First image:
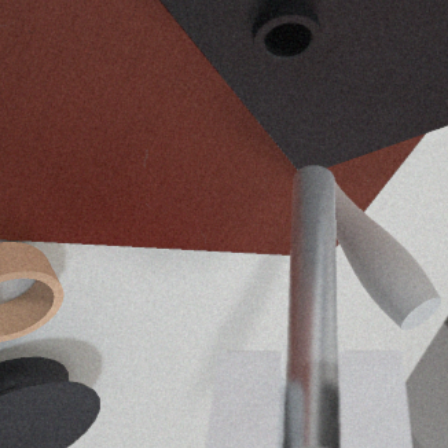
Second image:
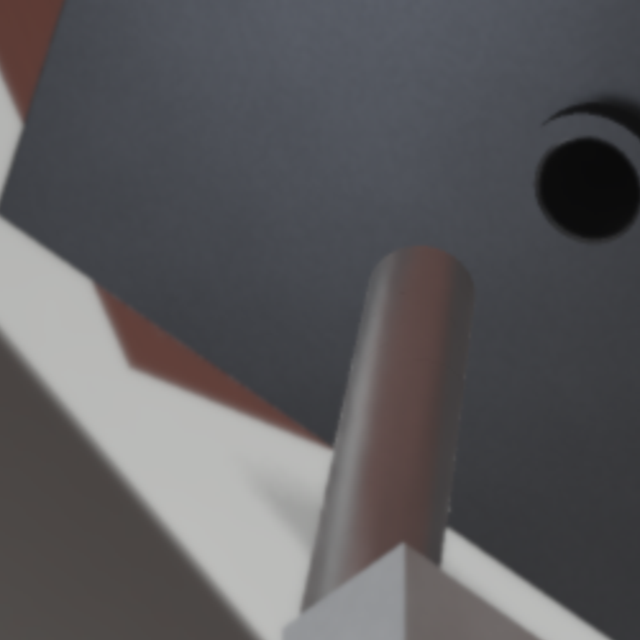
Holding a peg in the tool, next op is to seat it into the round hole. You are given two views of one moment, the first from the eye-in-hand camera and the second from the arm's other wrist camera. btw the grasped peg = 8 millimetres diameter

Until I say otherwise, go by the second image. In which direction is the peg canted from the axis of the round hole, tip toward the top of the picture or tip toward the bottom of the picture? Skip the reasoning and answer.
Up
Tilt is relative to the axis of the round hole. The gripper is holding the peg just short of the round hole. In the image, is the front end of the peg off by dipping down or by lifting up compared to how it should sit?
up
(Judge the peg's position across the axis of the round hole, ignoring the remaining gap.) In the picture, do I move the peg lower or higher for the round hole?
Move it lower in the picture.
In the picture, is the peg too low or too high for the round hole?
It's too high in the picture.
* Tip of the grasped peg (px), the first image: (313, 181)
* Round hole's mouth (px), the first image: (288, 41)
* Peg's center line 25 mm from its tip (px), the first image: (312, 284)
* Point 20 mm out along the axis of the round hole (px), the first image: (304, 127)
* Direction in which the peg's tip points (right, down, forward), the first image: [-0.01, -0.82, 0.57]
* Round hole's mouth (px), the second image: (587, 190)
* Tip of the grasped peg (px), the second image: (421, 293)
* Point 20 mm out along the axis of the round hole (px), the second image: (503, 283)
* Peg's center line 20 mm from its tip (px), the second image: (394, 453)
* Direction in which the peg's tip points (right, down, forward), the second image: [0.10, -0.65, 0.76]
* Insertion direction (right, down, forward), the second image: [0.41, -0.52, 0.75]
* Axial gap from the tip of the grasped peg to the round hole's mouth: 29.4 mm
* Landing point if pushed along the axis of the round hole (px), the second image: (558, 155)
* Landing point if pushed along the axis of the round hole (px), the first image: (289, 55)
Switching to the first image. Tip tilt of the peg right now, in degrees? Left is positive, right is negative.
-8°
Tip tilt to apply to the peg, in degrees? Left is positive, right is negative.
+8°
